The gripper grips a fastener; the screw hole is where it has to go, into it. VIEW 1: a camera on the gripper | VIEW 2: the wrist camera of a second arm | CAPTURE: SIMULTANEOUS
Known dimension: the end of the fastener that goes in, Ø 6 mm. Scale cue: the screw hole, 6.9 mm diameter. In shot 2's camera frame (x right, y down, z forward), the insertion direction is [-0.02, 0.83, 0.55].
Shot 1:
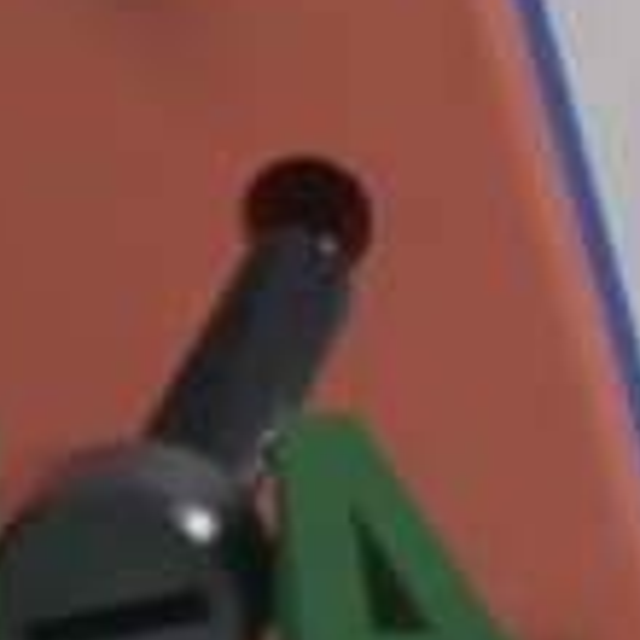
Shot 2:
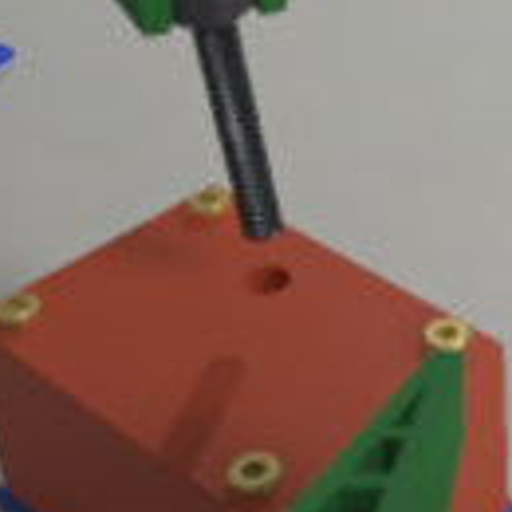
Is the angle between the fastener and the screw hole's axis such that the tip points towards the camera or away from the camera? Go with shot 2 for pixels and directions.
away
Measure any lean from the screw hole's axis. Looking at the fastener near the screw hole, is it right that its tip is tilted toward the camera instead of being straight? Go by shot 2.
No
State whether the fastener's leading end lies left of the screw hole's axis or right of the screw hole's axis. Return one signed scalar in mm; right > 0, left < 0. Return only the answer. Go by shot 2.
0
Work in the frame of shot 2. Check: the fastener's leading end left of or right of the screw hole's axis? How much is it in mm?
0 mm
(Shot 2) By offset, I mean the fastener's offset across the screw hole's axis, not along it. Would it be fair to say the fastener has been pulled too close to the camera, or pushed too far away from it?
pulled
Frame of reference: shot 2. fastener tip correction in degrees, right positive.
-4
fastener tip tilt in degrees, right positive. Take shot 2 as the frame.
4
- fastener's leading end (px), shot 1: (296, 285)
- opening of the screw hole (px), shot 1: (305, 221)
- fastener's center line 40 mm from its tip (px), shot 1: (131, 591)
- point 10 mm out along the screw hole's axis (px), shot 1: (295, 266)
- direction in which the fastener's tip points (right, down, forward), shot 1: [0.20, -0.22, 0.95]
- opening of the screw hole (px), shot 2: (267, 279)
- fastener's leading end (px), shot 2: (263, 228)
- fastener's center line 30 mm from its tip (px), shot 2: (221, 55)
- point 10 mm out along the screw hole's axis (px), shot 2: (259, 222)
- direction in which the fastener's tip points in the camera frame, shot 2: [0.03, 0.76, 0.65]
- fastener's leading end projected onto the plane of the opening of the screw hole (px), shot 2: (270, 283)
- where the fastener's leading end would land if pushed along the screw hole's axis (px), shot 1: (306, 242)
